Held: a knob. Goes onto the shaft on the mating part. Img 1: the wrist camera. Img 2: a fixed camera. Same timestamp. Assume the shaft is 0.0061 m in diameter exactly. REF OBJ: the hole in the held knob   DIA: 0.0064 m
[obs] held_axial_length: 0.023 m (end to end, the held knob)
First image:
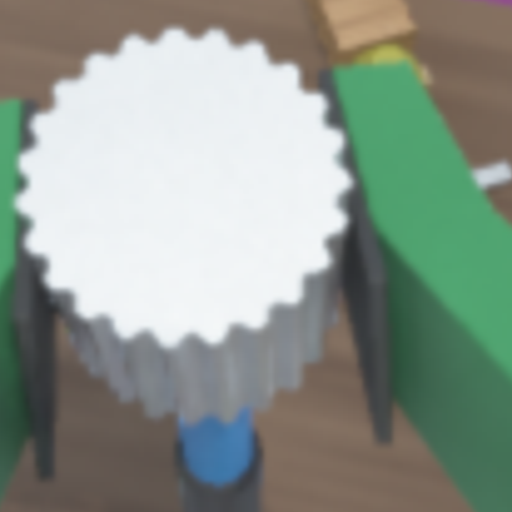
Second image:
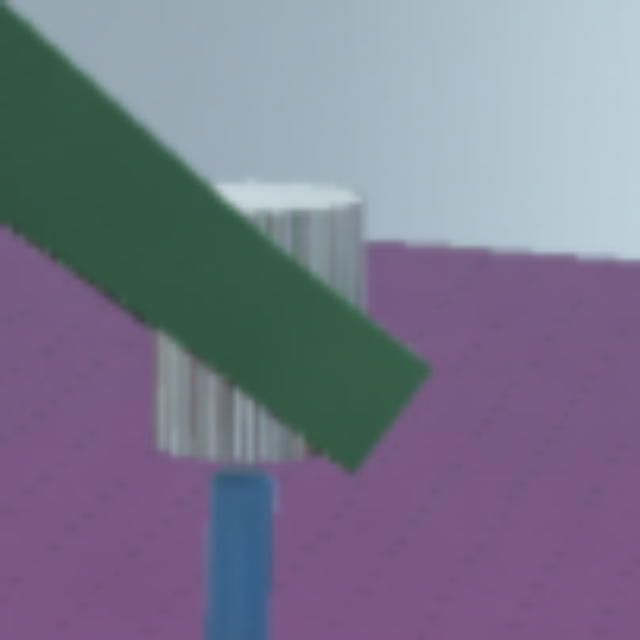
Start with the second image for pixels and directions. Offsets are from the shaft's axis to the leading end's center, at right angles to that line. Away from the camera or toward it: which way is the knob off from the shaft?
away
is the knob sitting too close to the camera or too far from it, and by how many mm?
too far from the camera, 1 mm
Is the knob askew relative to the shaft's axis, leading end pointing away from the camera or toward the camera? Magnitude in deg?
toward, 1 degree
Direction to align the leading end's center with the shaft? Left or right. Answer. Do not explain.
left
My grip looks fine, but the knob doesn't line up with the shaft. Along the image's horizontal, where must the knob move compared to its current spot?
To the left of it.
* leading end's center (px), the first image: (201, 285)
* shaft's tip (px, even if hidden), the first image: (207, 318)
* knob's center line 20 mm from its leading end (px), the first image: (185, 195)
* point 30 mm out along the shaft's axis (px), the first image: (195, 159)
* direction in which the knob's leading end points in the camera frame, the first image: [0.05, 0.41, 0.91]
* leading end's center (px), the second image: (259, 442)
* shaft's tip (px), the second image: (242, 470)
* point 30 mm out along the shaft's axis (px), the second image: (254, 145)
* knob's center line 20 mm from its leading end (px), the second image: (257, 225)
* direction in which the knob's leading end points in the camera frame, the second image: [-0.01, 0.96, 0.26]
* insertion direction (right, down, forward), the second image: [-0.06, 0.96, 0.27]
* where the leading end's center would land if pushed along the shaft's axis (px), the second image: (258, 469)
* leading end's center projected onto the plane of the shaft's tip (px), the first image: (202, 297)
